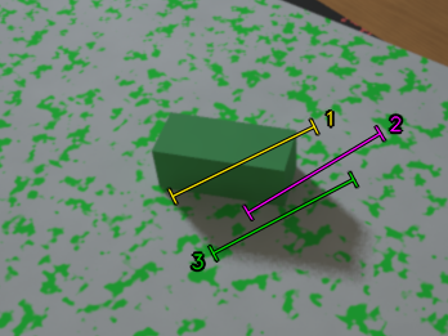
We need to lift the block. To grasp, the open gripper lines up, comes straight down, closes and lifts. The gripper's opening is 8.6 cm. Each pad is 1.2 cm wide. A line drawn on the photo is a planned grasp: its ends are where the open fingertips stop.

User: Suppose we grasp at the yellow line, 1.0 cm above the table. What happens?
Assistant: It's held firmly, and lifts cleanly.
